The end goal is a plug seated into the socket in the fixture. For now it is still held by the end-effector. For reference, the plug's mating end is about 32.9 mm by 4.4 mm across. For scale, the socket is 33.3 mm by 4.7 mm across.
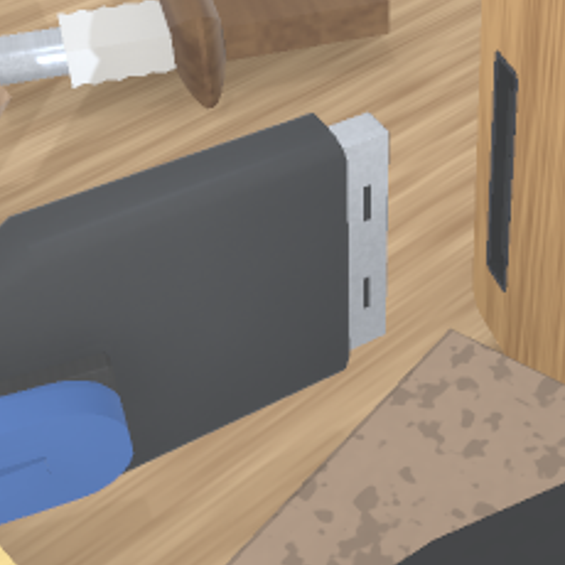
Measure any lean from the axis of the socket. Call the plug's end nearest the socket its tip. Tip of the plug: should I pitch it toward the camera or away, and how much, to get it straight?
Toward, 9°
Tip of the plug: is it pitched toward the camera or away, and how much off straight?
Away, 9°
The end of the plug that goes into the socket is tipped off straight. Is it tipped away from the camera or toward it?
away
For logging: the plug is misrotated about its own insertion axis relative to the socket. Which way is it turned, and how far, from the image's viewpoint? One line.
clockwise 3 degrees
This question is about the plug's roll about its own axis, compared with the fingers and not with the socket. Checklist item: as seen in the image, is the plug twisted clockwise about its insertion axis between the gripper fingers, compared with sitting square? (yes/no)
Yes
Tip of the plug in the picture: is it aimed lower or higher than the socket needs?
higher
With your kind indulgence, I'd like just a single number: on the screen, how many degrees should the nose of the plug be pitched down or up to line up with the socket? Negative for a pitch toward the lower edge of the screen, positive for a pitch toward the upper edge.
-7°
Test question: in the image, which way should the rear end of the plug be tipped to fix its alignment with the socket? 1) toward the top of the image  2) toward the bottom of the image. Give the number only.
1
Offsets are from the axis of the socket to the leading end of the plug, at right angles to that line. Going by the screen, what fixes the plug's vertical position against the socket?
Bring it higher
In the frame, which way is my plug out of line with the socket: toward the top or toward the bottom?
bottom
